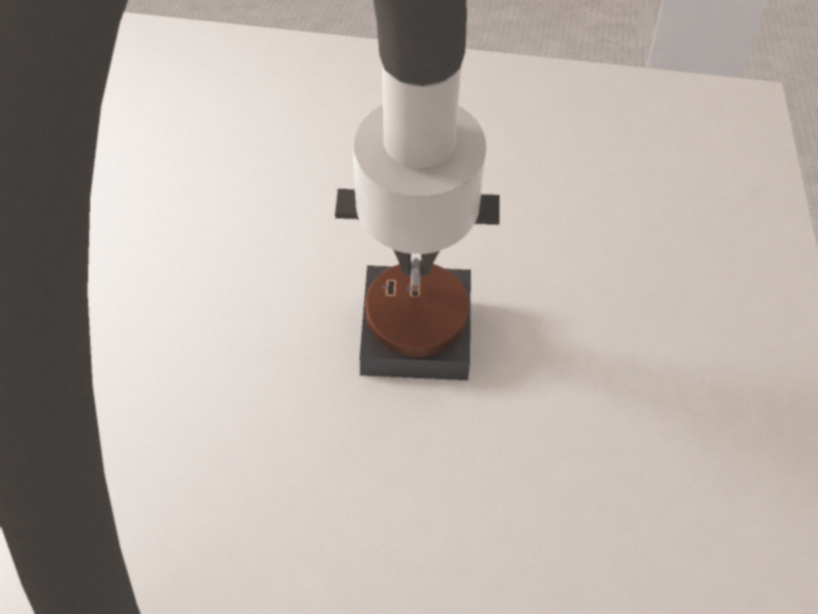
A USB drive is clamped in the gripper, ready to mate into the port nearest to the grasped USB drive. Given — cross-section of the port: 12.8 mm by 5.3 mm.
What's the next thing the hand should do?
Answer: It's lined up and straight, so push it straight in.

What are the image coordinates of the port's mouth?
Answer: (415, 288)

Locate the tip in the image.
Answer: (415, 285)

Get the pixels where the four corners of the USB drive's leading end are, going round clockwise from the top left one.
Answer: (412, 278), (418, 278), (417, 291), (412, 291)

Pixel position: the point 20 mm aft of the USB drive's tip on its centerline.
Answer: (415, 271)

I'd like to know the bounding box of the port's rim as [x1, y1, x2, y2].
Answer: [411, 281, 418, 295]

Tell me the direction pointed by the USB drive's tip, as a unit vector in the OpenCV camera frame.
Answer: [0.01, 0.50, 0.87]

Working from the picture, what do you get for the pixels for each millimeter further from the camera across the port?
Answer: 1.1

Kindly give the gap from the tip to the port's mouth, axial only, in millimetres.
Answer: 6.0

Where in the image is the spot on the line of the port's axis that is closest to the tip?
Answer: (415, 284)

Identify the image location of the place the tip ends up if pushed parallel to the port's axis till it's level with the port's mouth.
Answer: (415, 289)

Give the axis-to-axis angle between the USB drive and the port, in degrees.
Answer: 0
